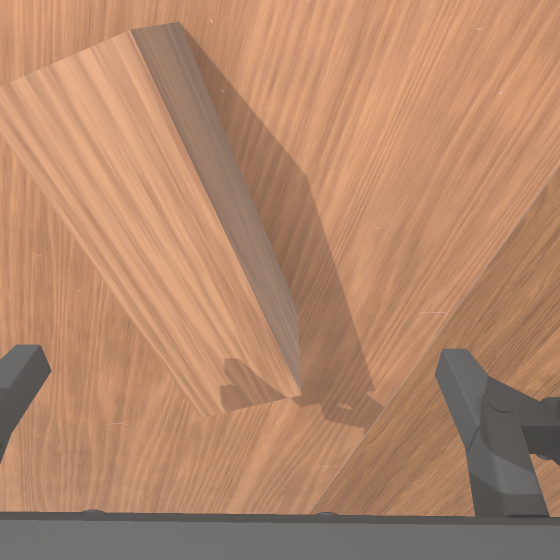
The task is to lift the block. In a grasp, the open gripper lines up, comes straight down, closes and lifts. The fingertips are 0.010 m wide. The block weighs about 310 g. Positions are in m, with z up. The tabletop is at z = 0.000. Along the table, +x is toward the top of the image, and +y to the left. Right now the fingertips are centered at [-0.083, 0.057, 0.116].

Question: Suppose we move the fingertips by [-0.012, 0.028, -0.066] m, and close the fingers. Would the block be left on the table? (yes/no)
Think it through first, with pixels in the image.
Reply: Open fingertips: [64, 265] and [313, 267]
Their height above the table: 0.050 m
Way in: clear.
The fingers overlap it by 0.015 m from their tips.
Width at the pads: 0.057 m
Once gripped, the pads press on it about 20° from head-on.
Weight: about 310 g
Center of mass: [190, 239], 0.004 m horizontally from the middle of where it's gripped
The pads can hold that.
Answer: no

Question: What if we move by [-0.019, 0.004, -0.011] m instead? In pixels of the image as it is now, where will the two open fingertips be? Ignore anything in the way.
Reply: [69, 377] and [401, 380]

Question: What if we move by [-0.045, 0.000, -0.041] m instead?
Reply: [129, 366] and [383, 369]

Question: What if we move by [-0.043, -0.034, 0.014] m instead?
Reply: [186, 500] and [538, 503]

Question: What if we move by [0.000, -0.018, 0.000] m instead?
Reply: [116, 357] and [506, 361]

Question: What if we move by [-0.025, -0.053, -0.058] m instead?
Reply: [259, 302] and [509, 304]
